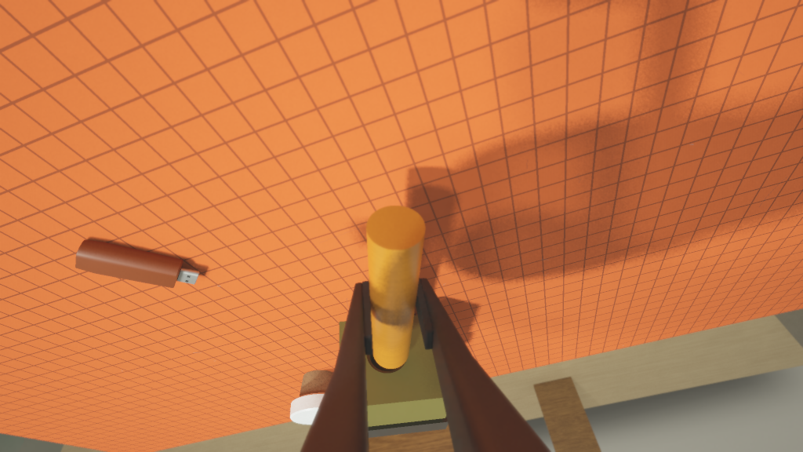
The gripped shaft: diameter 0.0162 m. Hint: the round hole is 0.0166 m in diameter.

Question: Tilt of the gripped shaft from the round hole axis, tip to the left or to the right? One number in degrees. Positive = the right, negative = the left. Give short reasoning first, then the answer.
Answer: Tip at [391, 350]
50 mm back along its center line: [393, 292]
If it were straight, that would be at [393, 290]
The difference has a component of 0.2 px to the right
At about 2.9 px/mm, that's 0.2 / 2.9 = 0.1 mm
Its tail end leans asin(0.1 / 50) = 0° that way
So: 0
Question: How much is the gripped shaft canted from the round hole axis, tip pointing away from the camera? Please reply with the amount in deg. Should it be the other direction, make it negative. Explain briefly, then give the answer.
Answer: Tip at [391, 350]
50 mm back along its center line: [393, 292]
If it were straight, that would be at [393, 290]
The difference has a component of 1.4 px nearer to the camera
At about 2.51 px/mm, that's 1.4 / 2.51 = 0.6 mm
Its tail end leans asin(0.6 / 50) = 1° that way, so its tip points further from the camera
So: +1
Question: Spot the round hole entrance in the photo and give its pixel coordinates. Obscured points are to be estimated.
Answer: [387, 352]
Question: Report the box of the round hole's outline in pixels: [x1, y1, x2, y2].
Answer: [369, 335, 405, 370]
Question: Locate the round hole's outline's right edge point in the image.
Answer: [405, 352]
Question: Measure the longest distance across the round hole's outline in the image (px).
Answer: 36 px
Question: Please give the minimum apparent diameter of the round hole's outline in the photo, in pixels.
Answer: 35 px
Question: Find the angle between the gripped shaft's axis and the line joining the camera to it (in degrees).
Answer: 22°
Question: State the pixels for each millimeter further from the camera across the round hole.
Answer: 2.1
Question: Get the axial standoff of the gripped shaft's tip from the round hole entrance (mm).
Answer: 6.5 mm
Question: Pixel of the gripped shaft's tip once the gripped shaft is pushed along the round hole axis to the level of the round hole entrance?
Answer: [390, 356]
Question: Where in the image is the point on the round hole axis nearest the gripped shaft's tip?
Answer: [387, 346]
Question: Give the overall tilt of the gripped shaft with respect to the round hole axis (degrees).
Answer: 1°
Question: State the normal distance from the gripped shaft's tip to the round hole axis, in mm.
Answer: 2.6 mm
